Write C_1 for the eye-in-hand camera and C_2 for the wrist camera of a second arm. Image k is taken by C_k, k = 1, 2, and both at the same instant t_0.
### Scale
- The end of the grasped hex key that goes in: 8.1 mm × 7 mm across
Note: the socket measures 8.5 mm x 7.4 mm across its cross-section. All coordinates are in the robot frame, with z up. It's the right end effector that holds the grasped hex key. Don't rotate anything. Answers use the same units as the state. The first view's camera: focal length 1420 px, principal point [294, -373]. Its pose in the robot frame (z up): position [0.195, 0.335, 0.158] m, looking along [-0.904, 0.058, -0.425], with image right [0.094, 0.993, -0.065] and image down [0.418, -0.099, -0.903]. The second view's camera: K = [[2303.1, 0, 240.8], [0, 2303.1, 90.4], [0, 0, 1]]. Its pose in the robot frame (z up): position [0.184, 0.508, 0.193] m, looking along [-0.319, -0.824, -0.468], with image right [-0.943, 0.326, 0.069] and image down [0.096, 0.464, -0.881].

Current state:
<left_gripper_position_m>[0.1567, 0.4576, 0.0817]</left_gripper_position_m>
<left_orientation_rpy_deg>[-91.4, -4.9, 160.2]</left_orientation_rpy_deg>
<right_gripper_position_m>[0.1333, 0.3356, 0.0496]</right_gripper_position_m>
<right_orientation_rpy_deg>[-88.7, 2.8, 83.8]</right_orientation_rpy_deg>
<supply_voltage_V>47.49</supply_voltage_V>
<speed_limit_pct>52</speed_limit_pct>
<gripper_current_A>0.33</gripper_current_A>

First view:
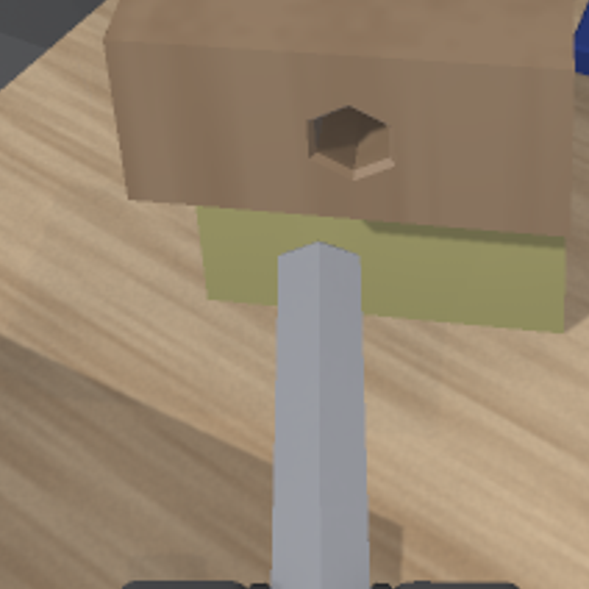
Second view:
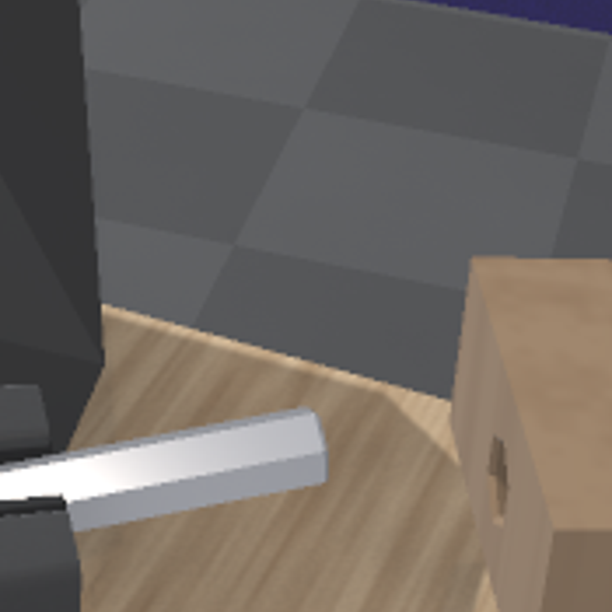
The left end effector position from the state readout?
[0.1567, 0.4576, 0.0817]

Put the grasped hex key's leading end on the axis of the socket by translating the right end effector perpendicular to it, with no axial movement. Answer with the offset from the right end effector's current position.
[0.0001, 0.0002, -0.0043]

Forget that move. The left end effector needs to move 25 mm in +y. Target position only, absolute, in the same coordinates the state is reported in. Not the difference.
[0.1567, 0.4826, 0.0817]
